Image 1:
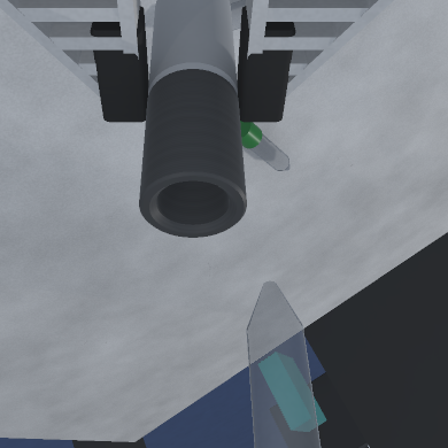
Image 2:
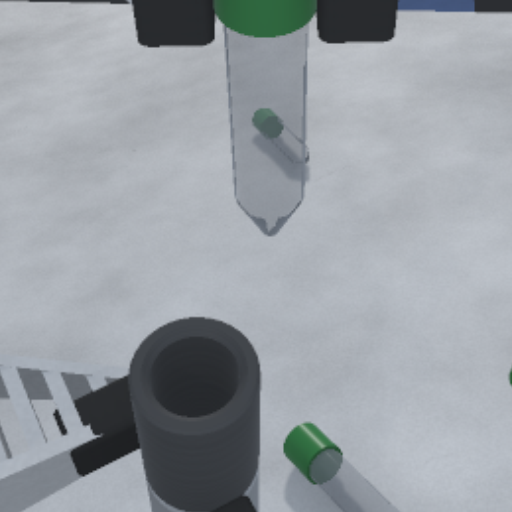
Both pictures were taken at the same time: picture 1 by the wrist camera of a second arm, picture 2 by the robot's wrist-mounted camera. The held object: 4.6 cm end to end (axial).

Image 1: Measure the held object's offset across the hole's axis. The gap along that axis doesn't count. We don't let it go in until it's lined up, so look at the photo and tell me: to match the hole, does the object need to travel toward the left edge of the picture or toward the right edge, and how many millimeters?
Toward the left edge, 10.6 mm
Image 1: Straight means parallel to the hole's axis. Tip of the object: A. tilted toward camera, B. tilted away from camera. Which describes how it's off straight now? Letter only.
B
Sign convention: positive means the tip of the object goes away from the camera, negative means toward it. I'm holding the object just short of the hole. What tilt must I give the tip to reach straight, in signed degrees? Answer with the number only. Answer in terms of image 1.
-2
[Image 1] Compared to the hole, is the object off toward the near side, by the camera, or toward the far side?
Toward the far side, 17.2 mm.
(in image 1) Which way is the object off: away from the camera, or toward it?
away
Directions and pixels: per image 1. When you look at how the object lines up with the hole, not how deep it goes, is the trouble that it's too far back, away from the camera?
Yes
